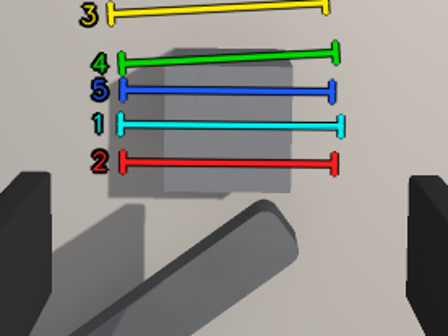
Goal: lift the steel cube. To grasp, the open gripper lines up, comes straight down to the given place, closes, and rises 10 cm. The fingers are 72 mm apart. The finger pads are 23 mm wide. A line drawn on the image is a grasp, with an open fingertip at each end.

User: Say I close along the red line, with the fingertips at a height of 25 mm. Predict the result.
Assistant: It's held firmly, and lifts cleanly.
